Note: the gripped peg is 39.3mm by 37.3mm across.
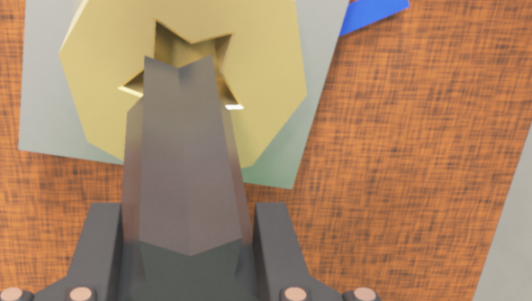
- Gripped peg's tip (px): (178, 96)
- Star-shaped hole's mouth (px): (185, 78)
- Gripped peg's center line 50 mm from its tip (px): (183, 170)
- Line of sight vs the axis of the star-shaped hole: 21°
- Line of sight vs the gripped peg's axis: 28°
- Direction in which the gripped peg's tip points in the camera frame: [-0.04, -0.60, 0.80]
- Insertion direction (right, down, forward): [-0.03, -0.53, 0.85]
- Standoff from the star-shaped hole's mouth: 10.7 mm
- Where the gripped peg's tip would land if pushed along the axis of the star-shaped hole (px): (177, 85)
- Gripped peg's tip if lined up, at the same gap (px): (185, 88)
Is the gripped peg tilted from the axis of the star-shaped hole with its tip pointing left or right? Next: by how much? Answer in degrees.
0°
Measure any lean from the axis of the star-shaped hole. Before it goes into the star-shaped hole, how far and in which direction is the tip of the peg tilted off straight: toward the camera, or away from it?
5° toward the camera
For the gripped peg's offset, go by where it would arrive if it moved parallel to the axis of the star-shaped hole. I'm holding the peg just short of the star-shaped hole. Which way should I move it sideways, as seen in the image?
Right.
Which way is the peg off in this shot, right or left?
It's off to the left.
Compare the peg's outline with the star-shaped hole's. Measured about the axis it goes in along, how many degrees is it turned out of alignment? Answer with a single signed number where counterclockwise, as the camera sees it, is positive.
+10 degrees
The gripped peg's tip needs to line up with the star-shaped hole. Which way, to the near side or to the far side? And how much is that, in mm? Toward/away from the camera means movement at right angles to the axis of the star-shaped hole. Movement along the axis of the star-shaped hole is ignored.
Near side, 2.8 mm
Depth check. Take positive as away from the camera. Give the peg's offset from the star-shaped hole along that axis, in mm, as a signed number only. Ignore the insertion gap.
+2.8
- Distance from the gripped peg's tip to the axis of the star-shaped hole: 4.0 mm
